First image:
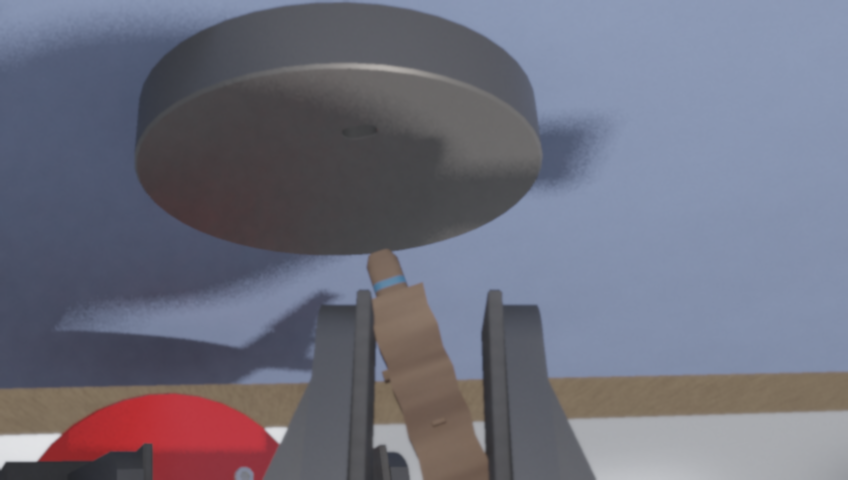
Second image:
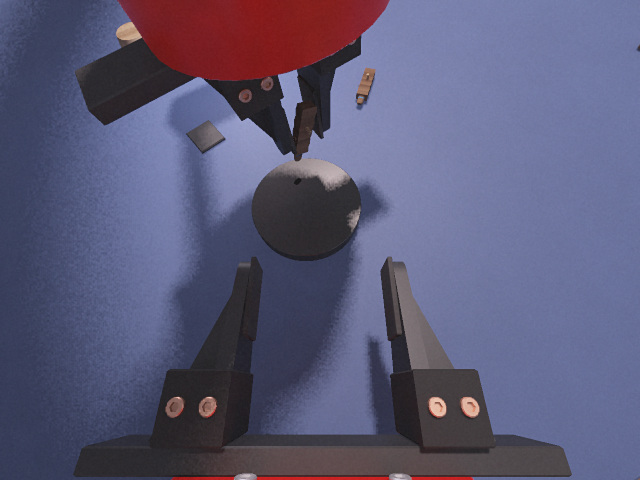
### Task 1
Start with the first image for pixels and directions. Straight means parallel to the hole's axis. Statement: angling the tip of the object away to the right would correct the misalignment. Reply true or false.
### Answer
true
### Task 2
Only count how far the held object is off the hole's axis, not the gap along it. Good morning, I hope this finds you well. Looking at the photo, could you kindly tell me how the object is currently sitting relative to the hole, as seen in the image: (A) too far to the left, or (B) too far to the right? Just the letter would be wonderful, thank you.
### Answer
B
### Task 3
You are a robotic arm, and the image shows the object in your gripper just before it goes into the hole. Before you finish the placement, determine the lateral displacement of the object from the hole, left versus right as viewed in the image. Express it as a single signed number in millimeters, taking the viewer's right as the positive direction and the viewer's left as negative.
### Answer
+2 mm
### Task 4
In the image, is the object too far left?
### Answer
No
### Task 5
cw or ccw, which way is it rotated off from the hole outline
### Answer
cw
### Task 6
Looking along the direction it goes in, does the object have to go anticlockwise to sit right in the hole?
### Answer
Yes
